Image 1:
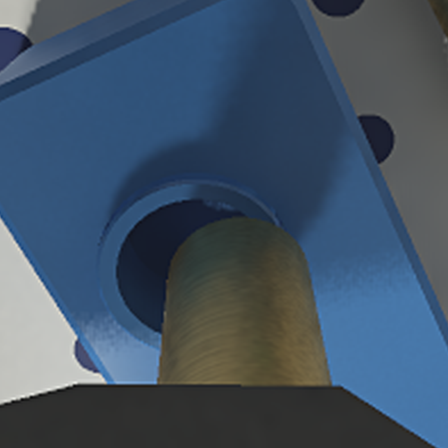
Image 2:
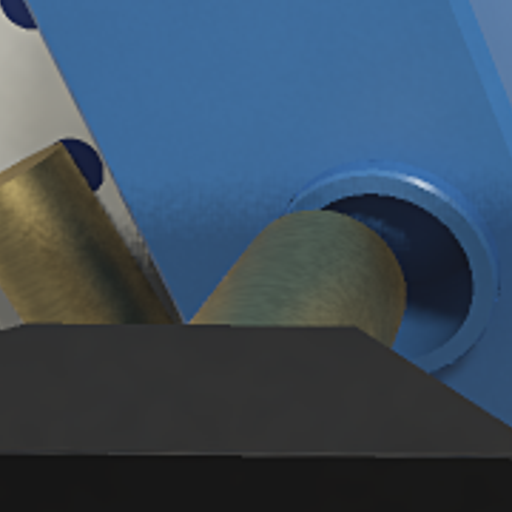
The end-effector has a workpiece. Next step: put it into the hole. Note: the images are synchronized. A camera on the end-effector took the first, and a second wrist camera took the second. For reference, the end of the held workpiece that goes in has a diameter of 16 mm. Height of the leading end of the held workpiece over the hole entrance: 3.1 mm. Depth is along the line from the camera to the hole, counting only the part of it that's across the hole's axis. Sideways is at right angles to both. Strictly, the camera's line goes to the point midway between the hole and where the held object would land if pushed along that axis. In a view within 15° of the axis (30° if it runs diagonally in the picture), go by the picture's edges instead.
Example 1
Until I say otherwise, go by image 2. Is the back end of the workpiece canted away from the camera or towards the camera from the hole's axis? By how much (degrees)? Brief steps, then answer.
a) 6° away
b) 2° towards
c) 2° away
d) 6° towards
If it were straight, the workpiece would be seen about 35° from end-on
It's seen about 29° from end-on
Its back end leans 35 - 29 = 6° towards the camera, so its leading end points away from the camera
=> d
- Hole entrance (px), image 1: (196, 271)
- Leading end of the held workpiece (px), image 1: (239, 280)
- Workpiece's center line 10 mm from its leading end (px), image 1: (242, 329)
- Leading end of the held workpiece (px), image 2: (322, 289)
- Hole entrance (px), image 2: (380, 279)
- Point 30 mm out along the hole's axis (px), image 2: (287, 499)
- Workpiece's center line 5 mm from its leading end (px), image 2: (308, 314)
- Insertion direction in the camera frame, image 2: [0.21, -0.31, 0.93]
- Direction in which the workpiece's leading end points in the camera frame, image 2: [0.19, -0.22, 0.96]
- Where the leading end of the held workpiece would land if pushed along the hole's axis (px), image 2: (330, 273)
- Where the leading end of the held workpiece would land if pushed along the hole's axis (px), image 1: (238, 268)
